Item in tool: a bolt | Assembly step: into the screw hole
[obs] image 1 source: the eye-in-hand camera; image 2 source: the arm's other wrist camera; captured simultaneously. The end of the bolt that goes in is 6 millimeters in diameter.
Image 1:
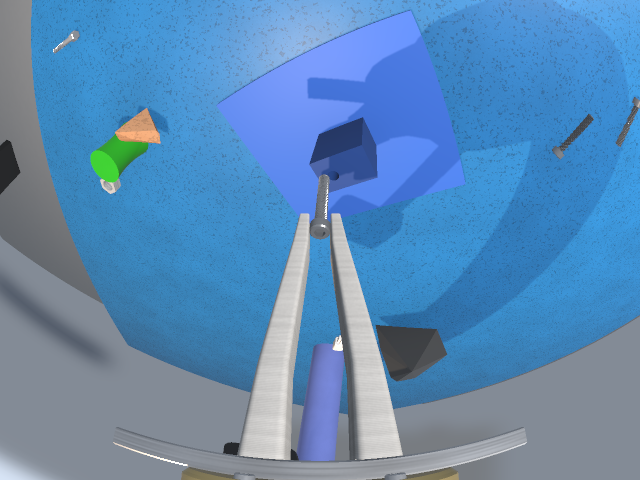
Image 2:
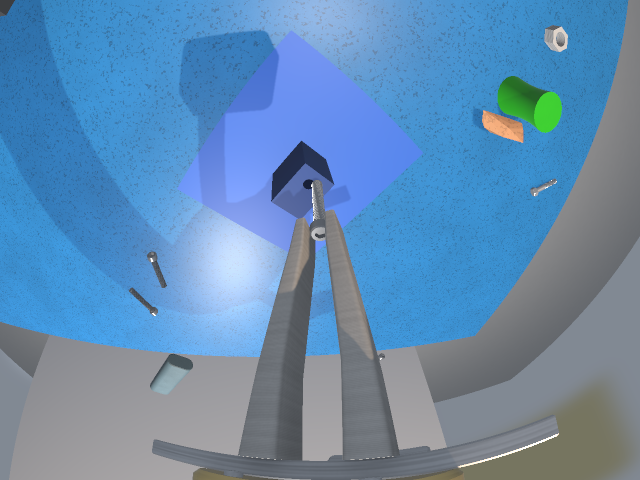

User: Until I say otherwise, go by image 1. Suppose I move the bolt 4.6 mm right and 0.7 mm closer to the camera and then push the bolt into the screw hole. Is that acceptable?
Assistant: No. Tilt the bolt's back end 4 deg left and 2 deg farther from the camera, pivoting on its tip. Then make that move, and push it straight in.
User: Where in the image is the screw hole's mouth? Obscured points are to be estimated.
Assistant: (333, 175)
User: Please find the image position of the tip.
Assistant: (324, 178)
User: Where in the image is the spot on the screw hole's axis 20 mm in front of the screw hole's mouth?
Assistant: (329, 198)
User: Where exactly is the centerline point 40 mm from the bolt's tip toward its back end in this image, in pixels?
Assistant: (319, 230)
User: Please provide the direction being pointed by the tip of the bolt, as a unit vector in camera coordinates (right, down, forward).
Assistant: [0.06, -0.73, 0.68]
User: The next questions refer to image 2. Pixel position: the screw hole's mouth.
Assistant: (308, 184)
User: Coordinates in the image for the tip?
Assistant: (316, 184)
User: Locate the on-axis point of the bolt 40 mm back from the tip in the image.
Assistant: (320, 231)
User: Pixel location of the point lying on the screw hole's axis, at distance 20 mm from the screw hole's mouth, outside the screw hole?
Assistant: (311, 203)
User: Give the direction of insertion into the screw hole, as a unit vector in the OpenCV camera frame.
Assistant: [-0.11, -0.64, 0.76]
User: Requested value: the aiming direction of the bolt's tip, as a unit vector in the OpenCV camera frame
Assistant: [-0.05, -0.68, 0.73]
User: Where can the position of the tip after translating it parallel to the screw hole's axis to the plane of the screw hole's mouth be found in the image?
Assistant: (316, 181)
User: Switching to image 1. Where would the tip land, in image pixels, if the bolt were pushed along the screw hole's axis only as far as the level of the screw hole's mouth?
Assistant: (325, 175)
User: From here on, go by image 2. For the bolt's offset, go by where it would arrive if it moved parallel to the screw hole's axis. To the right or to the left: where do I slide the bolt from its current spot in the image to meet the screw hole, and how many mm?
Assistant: To the left, 4.5 mm
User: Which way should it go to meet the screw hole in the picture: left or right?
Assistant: Left
